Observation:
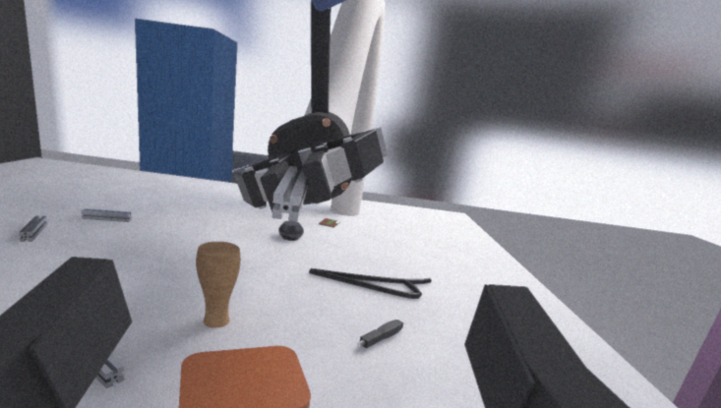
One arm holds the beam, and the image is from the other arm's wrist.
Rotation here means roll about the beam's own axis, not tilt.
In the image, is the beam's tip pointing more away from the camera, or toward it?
Toward

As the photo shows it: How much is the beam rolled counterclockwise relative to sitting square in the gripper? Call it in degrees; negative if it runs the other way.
-24

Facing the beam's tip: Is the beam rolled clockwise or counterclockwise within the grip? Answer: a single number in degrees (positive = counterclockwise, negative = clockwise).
-24
